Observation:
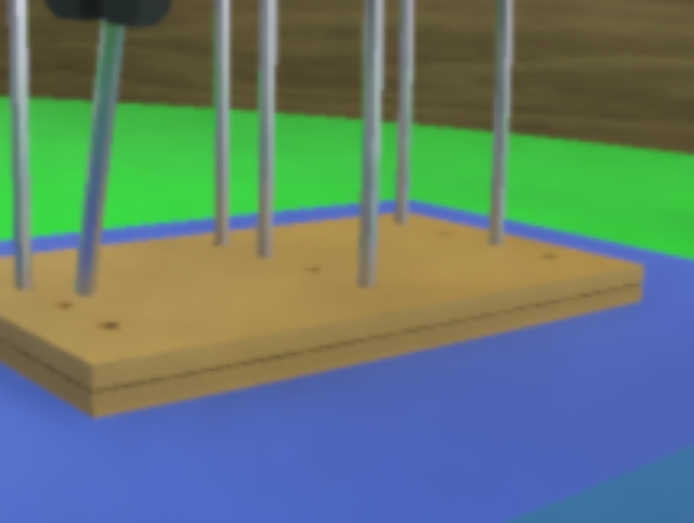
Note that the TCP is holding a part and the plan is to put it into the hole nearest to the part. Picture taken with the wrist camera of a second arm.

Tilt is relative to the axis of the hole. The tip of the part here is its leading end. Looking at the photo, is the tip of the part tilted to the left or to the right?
To the left.

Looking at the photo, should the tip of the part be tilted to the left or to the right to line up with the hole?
To the right.

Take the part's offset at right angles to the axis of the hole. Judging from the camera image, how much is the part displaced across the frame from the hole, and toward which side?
3.5 mm toward the left

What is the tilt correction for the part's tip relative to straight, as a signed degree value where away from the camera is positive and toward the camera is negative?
-10.7°
